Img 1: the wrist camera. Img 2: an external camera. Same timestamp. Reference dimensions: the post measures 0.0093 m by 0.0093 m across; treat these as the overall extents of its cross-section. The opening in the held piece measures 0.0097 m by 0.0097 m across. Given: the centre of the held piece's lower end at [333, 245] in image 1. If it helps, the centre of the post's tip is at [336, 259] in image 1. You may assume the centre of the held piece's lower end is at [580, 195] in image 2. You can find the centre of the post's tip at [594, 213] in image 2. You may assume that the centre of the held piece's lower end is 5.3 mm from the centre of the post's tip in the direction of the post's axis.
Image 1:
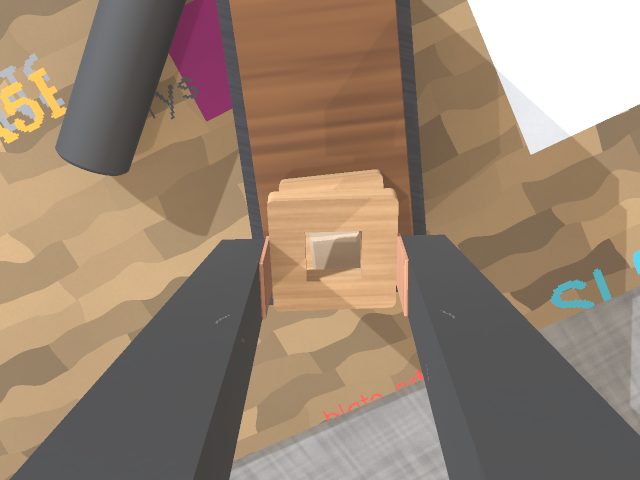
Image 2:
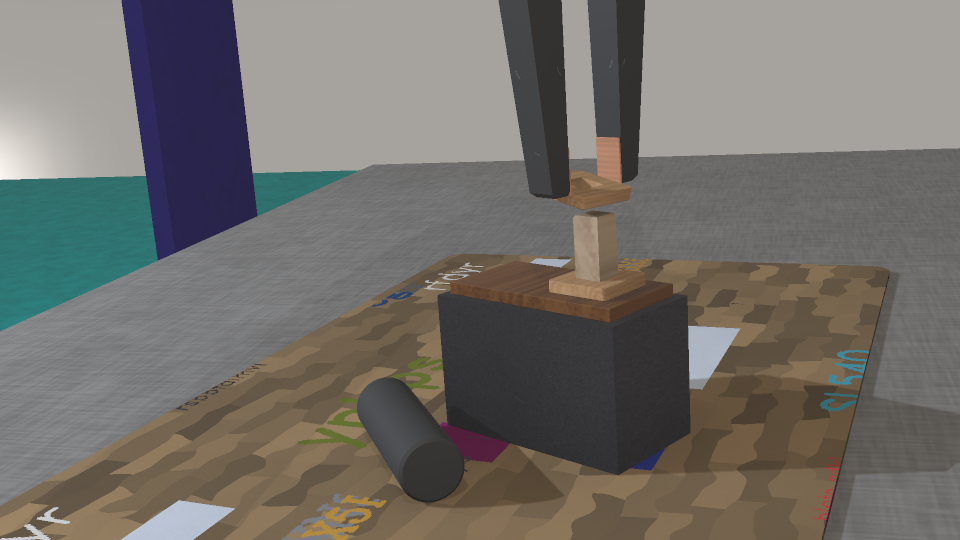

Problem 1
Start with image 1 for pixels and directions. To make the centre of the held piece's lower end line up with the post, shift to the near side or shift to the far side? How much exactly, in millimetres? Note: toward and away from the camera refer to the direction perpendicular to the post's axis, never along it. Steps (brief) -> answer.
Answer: Image 1: leading end at [333, 245], post at [336, 259]
Image 2: leading end at [580, 195], post at [594, 213]
Let g be the gap along the axis, d the offset away from image 1's camera, and s the offset to the right in image 1
s ≈ -0.6 mm
In image 1 it looks -2.6 mm out along the axis: 0.34 g + 0.94 d + 0.01 s = -2.6
In image 2 it looks 5.7 mm out along the axis: 0.98 g - 0.13 d + 0.14 s = 5.7
Solving: g = 5.3 mm, d = -4.7 mm
Final answer: 4.7 mm to the far side
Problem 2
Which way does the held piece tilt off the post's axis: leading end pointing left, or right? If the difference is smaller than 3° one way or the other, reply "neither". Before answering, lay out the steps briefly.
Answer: Leading end at [333, 245]
10 mm back along its center line: [335, 274]
If it were straight, that would be at [333, 264]
The difference has a component of 1.4 px right
At about 6.07 px/mm, that's 1.4 / 6.07 = 0.2 mm
Its tail end leans asin(0.2 / 10) = 1° that way, so its leading end points left
Final answer: neither
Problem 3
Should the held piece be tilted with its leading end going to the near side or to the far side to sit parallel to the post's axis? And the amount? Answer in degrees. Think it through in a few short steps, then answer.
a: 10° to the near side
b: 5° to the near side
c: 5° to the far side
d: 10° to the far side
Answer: Leading end at [333, 245]
10 mm back along its center line: [335, 274]
If it were straight, that would be at [333, 264]
The difference has a component of 9.9 px to the far side
At about 5.68 px/mm, that's 9.9 / 5.68 = 1.7 mm
Its tail end leans asin(1.7 / 10) = 10° that way, so its leading end points to the near side
Final answer: d
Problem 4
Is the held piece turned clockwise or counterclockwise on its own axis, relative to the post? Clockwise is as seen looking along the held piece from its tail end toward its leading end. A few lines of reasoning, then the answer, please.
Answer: Across its leading end, its midline runs from [271, 247] to [394, 243]
Matched to the post, that would run from [272, 252] to [394, 238]
So it's rolled about 5° clockwise
Final answer: clockwise
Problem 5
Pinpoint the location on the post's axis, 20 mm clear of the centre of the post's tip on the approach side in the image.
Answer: [338, 302]
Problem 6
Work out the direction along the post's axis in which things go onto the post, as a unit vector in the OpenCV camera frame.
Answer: [0.00, -0.31, 0.95]
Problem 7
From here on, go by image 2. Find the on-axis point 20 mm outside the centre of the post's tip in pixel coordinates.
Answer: [591, 148]
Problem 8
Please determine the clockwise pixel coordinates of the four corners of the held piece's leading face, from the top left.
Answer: [530, 191], [579, 182], [631, 199], [582, 210]
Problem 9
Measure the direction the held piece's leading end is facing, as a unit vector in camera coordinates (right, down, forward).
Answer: [-0.07, 0.94, 0.35]
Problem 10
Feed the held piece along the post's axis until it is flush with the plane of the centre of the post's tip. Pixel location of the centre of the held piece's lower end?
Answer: [581, 212]
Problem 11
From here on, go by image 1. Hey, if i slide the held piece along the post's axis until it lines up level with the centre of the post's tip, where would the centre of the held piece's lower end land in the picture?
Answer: [332, 236]
